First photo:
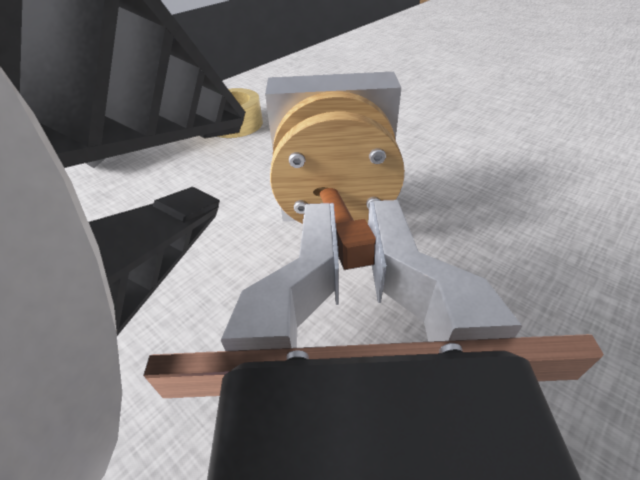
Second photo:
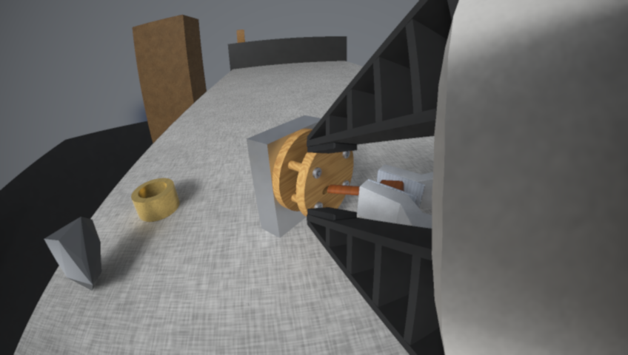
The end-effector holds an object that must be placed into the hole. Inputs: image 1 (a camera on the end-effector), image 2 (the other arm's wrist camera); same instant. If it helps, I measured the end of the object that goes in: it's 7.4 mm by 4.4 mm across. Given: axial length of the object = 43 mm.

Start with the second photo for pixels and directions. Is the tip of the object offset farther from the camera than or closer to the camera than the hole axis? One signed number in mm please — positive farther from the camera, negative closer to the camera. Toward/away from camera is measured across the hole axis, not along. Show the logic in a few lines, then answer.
The second photo: tip at (329, 188), hole at (326, 190)
The first photo: tip at (329, 193), hole at (322, 191)
Let g be the gap along the axis, d the offset away from the second photo's camera, and s the offset downward in the second photo
s ≈ -1.4 mm
In the second photo it looks 1.8 mm out along the axis: 0.87 g + 0.49 d = 1.8
In the first photo it looks 2.5 mm across the axis (right is positive): 0.79 d - 0.61 s = 2.5
Solving: g = 0.9 mm, d = 2.1 mm
Answer: 2.1
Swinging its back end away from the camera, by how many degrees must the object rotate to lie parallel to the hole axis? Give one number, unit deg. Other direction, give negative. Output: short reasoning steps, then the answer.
If it were straight, the object would be seen about 61° from end-on
It's seen about 65° from end-on
Its back end leans 65 - 61 = 4° farther from the camera, so its tip points closer to the camera
Answer: -4
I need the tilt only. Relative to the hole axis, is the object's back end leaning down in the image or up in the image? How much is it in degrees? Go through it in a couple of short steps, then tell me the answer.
Tip at (329, 188)
10 mm back along its center line: (345, 189)
If it were straight, that would be at (344, 193)
The difference has a component of 4.0 px up in the image
At about 1.76 px/mm, that's 4.0 / 1.76 = 2.3 mm
Its back end leans asin(2.3 / 10) = 13° that way, so its tip points down in the image
Answer: up, 13 deg
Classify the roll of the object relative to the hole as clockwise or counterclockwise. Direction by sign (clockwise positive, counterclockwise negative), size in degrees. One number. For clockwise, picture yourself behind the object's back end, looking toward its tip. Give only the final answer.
0
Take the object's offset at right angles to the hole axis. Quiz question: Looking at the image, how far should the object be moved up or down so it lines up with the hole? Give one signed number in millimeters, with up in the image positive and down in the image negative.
-1.4 mm
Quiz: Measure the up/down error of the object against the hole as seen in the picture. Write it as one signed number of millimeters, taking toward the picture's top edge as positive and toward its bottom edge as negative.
+1.4 mm
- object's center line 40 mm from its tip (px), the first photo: (358, 251)
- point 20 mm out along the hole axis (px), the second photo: (356, 200)
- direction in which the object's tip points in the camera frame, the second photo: [-0.89, -0.05, 0.46]
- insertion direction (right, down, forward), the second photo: [-0.80, -0.26, 0.53]
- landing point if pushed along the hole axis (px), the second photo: (328, 188)
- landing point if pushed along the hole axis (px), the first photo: (328, 191)
